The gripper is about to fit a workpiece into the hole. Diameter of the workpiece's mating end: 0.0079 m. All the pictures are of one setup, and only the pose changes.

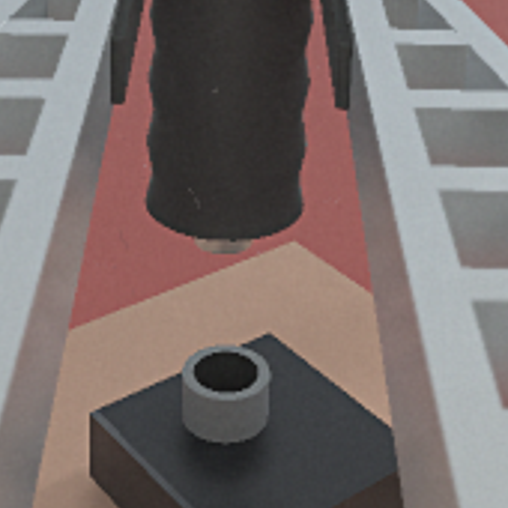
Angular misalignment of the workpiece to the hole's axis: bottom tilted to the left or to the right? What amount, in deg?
0°

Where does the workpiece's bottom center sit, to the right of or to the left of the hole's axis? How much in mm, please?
1 mm left
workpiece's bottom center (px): [223, 239]

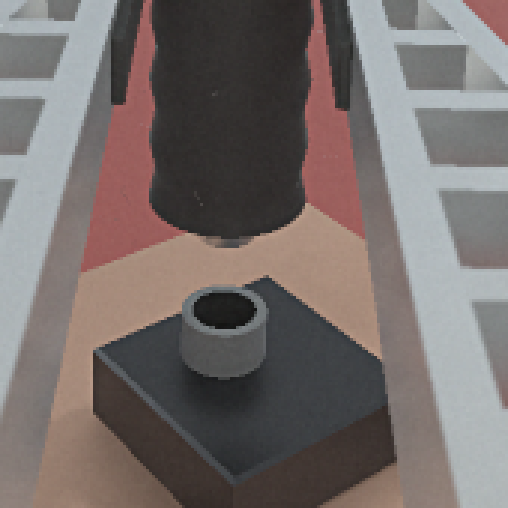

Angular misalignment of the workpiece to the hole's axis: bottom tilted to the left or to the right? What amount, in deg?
0°

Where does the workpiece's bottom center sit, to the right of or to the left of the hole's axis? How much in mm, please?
0 mm
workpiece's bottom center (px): [226, 232]

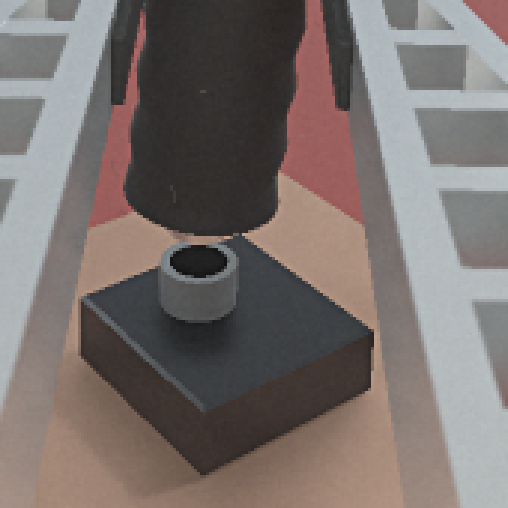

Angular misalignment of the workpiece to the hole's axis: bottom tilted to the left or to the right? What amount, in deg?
6° left

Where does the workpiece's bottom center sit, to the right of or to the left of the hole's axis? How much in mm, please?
0 mm
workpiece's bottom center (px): [196, 228]

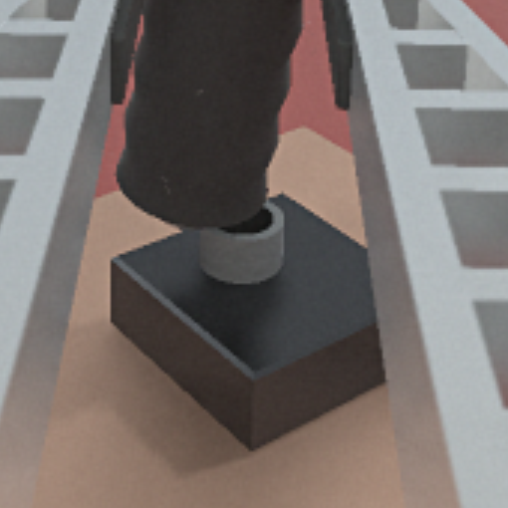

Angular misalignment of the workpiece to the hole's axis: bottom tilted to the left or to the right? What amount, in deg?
8° left

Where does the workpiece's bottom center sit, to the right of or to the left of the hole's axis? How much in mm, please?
7 mm left
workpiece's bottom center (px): [186, 212]

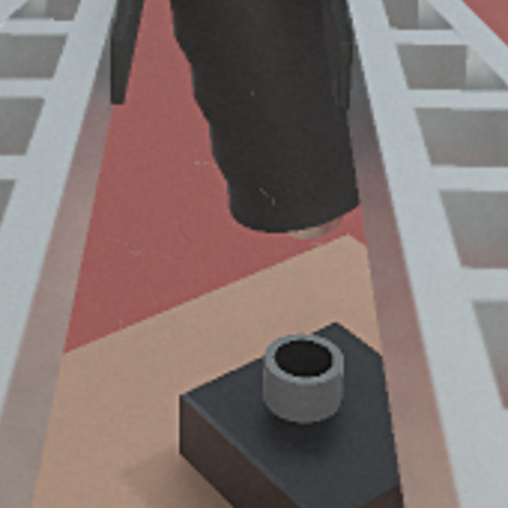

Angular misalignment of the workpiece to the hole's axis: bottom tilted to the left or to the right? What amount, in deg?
17° right

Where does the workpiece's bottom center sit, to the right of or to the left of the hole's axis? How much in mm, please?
1 mm right
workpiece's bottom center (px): [315, 221]

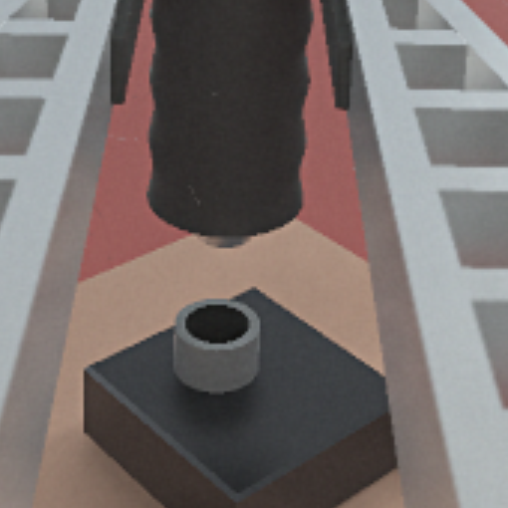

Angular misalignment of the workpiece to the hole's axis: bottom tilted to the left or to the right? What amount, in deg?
0°

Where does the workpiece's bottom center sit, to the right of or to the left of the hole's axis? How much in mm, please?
1 mm right
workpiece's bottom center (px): [224, 231]

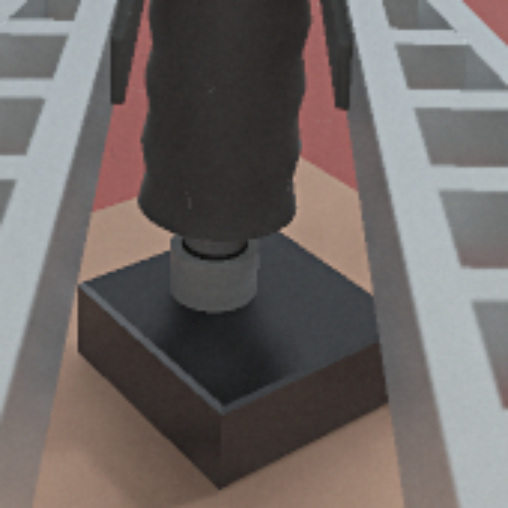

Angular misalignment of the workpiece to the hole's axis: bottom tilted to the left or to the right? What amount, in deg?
2° left

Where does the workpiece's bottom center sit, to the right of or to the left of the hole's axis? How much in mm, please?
0 mm
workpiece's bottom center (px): [214, 240]
